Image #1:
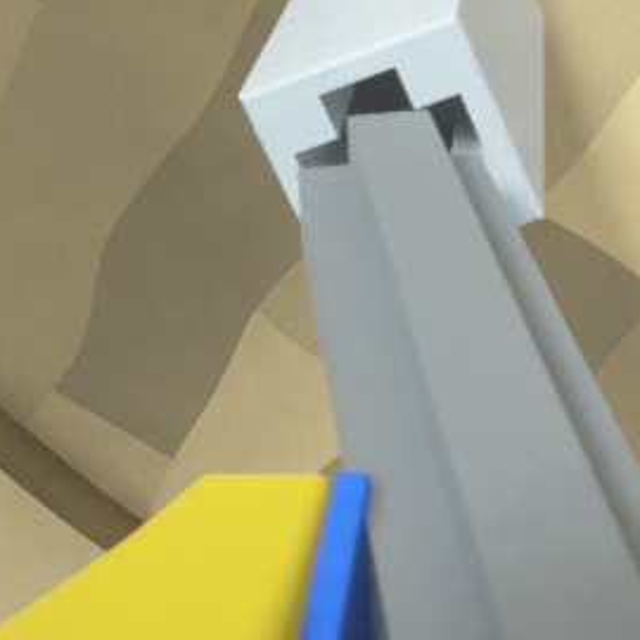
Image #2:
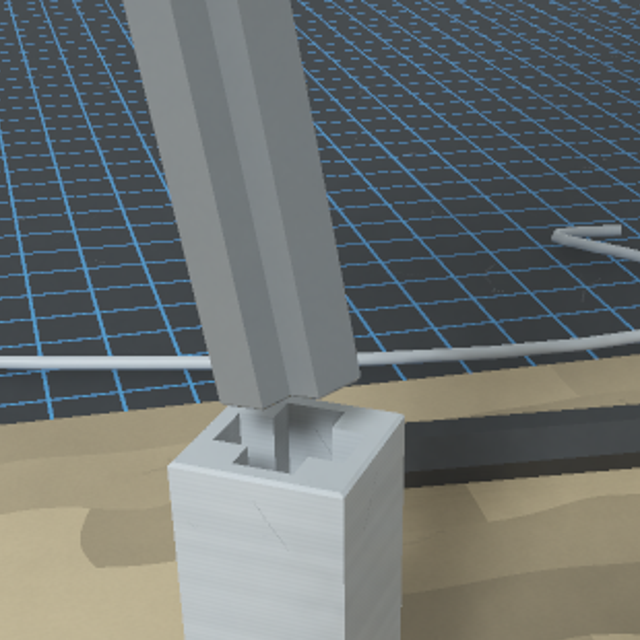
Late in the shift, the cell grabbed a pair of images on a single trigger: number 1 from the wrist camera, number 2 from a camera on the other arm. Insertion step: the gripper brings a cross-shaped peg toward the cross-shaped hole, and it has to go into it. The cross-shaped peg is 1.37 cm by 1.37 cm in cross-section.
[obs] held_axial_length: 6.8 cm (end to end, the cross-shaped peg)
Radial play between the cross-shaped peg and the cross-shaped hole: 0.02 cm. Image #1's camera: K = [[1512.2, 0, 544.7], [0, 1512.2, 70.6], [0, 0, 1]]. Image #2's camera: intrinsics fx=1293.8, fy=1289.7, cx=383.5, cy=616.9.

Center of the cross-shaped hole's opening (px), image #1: (392, 159)
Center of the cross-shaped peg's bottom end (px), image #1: (390, 196)
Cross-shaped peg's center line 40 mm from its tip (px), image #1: (492, 500)
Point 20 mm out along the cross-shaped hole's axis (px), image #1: (364, 277)
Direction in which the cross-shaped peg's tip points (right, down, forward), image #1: [-0.23, -0.32, 0.92]
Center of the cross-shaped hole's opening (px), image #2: (290, 436)
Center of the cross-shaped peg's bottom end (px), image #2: (291, 384)
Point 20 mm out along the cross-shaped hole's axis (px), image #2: (283, 244)
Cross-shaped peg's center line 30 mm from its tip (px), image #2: (222, 64)
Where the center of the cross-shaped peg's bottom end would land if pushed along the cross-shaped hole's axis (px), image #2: (292, 433)
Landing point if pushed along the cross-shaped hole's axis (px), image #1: (397, 167)

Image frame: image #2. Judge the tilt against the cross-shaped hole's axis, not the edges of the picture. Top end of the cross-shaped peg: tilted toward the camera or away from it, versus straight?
Away

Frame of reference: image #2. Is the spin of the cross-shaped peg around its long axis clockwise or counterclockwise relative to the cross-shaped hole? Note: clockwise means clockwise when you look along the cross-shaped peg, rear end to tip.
Clockwise

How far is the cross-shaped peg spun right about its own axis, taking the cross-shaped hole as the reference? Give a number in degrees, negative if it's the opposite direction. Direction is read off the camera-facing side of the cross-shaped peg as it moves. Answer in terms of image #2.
-21

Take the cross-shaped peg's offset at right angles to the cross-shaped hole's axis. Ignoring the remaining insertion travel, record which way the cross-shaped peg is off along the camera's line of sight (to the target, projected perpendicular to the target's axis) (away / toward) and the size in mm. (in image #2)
Away, 0.7 mm

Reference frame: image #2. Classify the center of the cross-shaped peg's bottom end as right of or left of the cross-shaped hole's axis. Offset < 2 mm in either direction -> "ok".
ok

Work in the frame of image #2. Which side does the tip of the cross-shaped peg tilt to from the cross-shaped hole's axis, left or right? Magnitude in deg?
Right, 10°

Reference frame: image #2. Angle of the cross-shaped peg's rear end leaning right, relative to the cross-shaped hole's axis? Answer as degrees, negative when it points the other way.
-10

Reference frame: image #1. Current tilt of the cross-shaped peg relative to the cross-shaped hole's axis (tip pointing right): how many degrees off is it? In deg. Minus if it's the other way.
-12

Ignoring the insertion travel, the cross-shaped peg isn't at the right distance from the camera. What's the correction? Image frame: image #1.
Bring it closer to the camera.

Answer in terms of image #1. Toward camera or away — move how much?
0.6 mm toward the camera.
